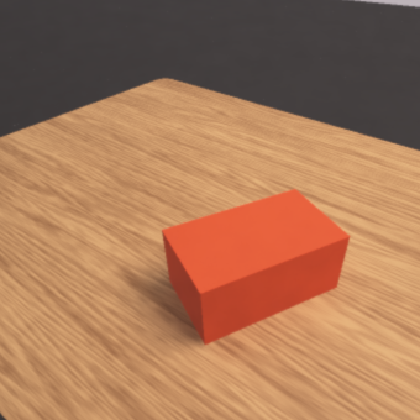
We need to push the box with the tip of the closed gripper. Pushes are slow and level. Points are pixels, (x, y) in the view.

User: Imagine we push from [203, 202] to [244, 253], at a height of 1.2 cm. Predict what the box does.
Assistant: It slides along with almost no turn.
